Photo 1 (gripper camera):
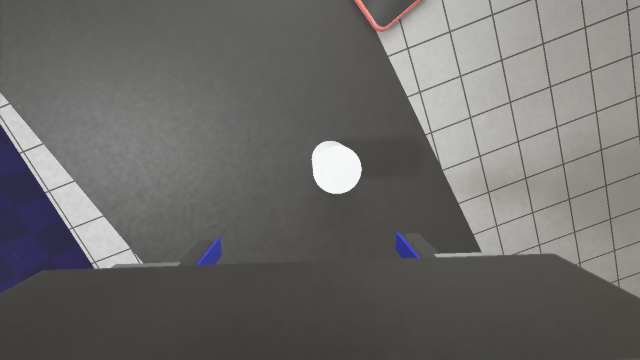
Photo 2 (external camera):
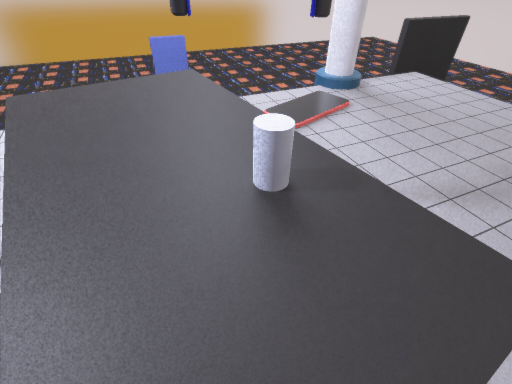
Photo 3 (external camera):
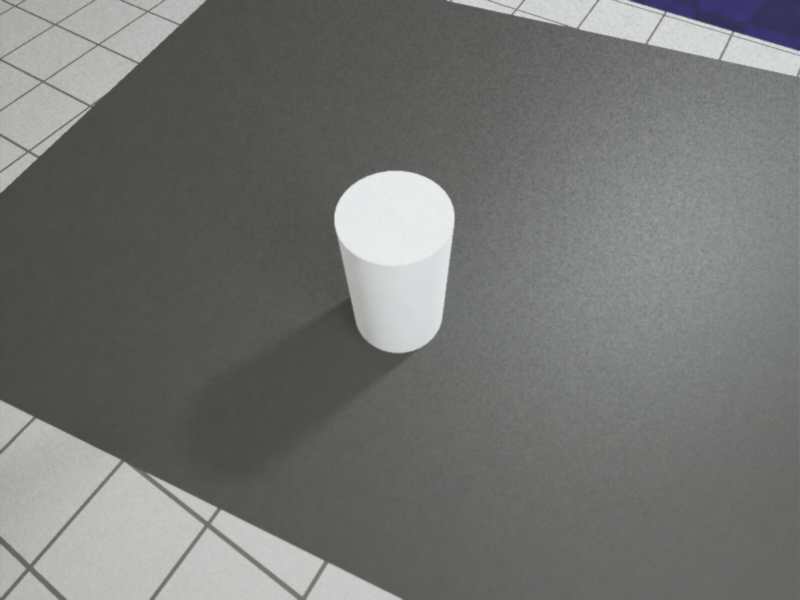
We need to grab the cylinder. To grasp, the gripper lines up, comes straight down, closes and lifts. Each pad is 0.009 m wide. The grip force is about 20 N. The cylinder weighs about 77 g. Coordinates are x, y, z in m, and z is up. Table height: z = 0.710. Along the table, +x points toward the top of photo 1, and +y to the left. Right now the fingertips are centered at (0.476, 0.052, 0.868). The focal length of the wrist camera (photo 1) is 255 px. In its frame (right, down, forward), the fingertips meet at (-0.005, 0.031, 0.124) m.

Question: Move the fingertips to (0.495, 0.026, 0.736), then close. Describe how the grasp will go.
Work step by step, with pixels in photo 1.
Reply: Open fingertips: (291, 165) and (377, 163)
Their height above the table: 0.026 m
Way in: clear.
The fingers overlap it by 0.043 m from their tips.
Width at the pads: 0.039 m
Once gripped, the pads press on it head-on.
Weight: about 77 g
Center of mass: (333, 163), 0.002 m horizontally from the middle of where it's gripped
The pads can hold that.
Answer: It's held firmly, and lifts cleanly.
